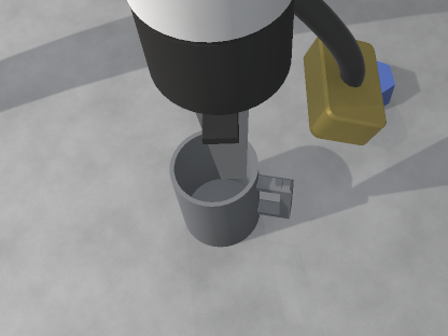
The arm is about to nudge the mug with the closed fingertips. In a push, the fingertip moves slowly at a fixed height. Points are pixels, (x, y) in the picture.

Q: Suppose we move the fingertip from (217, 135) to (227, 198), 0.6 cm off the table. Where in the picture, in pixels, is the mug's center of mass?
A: (226, 194)

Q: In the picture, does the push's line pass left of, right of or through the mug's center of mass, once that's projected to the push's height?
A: Through it

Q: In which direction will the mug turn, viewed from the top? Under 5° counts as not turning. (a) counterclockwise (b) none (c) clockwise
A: b
